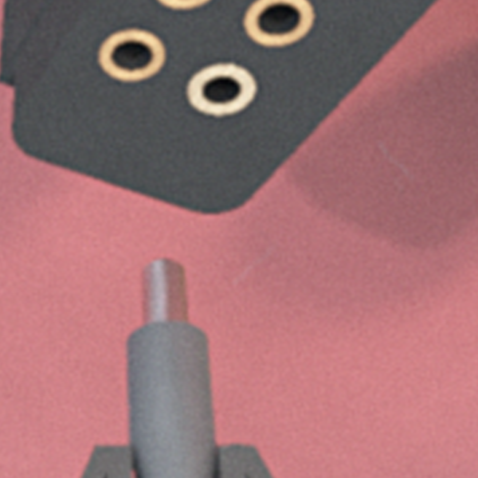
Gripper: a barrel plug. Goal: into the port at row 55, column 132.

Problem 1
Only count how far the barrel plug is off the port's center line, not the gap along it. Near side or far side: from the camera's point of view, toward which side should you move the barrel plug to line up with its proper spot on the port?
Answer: Near side
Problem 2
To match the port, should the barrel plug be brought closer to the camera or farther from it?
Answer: Closer
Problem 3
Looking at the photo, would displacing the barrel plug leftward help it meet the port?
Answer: Yes
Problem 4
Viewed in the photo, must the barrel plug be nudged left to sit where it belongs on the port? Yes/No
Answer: Yes
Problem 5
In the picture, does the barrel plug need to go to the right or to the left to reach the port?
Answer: It needs to go to the left.
